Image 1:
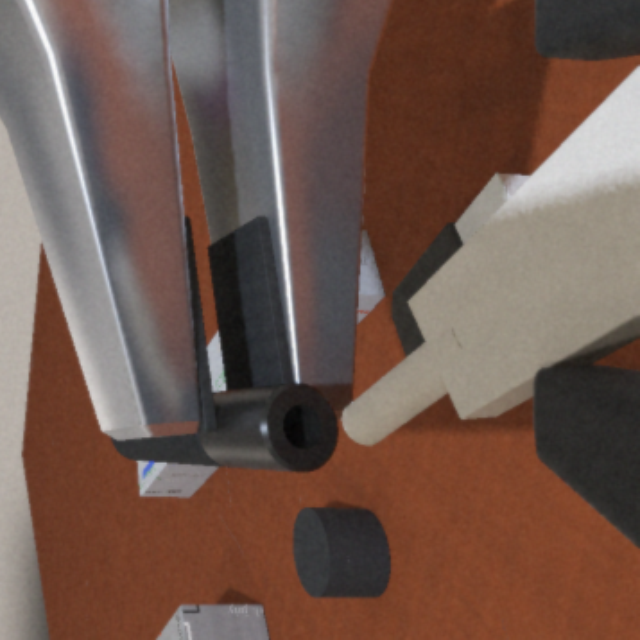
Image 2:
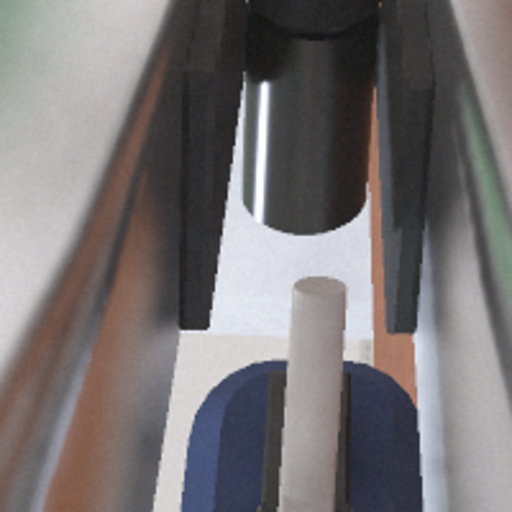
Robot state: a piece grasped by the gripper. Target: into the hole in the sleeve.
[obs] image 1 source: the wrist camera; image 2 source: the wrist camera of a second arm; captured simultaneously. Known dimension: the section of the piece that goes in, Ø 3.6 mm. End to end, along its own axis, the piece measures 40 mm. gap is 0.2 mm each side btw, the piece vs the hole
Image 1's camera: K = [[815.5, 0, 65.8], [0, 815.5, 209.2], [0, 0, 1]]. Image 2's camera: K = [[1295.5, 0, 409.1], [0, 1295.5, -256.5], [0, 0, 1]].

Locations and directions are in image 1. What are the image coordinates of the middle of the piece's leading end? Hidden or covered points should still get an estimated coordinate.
[361, 425]
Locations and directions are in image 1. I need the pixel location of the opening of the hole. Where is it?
[302, 426]
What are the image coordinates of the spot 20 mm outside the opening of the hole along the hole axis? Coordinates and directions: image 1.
[459, 423]
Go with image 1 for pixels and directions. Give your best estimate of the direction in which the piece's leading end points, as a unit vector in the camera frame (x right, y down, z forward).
[-0.21, 0.59, 0.78]
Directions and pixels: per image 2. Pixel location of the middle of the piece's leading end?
[320, 286]
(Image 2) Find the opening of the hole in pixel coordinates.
[304, 197]
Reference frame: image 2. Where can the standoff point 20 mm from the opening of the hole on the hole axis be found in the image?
[292, 440]
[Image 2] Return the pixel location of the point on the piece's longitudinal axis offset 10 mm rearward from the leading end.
[310, 440]
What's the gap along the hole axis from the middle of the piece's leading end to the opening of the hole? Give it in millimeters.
7.0 mm
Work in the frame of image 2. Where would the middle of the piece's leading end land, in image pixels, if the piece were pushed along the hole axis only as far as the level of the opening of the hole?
[324, 197]
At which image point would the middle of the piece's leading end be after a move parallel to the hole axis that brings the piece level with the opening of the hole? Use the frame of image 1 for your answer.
[315, 426]
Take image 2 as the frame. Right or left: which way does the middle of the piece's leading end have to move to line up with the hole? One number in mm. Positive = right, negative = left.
-1.3
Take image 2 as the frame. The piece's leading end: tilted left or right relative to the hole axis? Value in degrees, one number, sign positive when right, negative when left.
1
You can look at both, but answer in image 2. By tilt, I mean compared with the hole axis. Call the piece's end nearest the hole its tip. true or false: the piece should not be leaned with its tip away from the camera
true
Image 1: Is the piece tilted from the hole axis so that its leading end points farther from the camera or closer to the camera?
farther
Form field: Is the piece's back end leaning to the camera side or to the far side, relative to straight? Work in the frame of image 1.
The back end leans 2° to the camera side.
